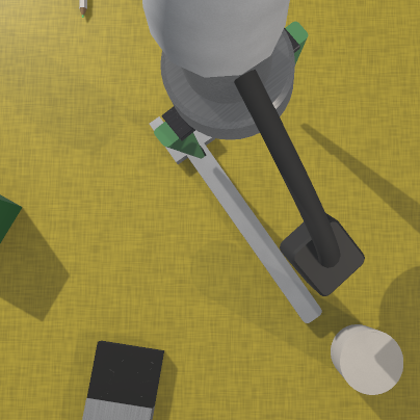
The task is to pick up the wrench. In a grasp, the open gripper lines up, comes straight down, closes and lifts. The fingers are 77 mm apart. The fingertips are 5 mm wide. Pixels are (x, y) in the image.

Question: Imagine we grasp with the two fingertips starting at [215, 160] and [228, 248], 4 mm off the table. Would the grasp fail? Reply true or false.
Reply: true
